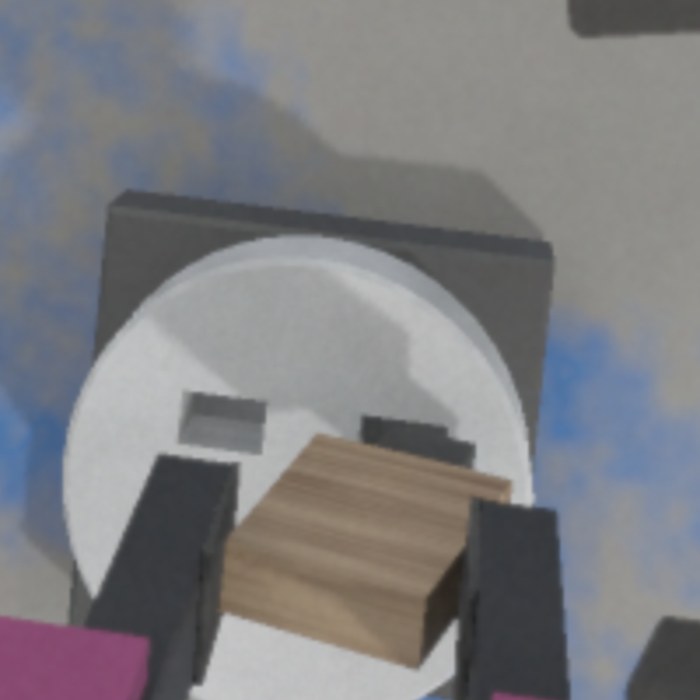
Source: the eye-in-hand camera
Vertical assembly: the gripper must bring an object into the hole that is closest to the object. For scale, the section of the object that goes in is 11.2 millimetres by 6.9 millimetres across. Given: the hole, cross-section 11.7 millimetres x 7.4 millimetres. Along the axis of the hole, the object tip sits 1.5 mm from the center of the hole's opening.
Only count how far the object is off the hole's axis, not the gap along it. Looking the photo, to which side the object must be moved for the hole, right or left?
Left
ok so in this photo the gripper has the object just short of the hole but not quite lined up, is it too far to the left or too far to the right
too far to the right
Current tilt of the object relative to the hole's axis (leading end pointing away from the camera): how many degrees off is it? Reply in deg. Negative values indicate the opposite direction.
0
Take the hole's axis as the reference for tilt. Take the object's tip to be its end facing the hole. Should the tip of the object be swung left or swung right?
It should be swung left.
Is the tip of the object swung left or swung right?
It's swung right.
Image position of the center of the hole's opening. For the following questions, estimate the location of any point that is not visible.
x=401, y=447
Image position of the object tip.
x=433, y=458
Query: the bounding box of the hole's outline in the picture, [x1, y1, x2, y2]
[355, 414, 448, 481]
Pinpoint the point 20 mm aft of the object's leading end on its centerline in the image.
x=387, y=517
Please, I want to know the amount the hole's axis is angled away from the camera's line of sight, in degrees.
21
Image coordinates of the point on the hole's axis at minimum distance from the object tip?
x=401, y=452
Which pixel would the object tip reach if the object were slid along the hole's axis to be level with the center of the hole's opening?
x=433, y=454
